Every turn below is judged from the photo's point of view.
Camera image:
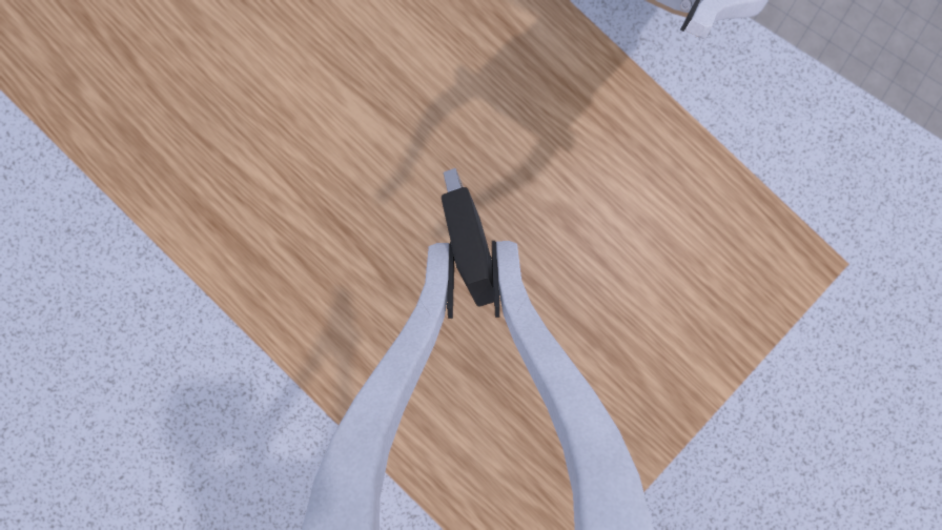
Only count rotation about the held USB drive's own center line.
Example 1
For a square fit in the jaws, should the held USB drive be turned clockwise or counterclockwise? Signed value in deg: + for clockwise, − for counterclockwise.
14

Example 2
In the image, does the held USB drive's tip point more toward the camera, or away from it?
away

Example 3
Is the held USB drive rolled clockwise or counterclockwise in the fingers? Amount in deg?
counterclockwise, 14°
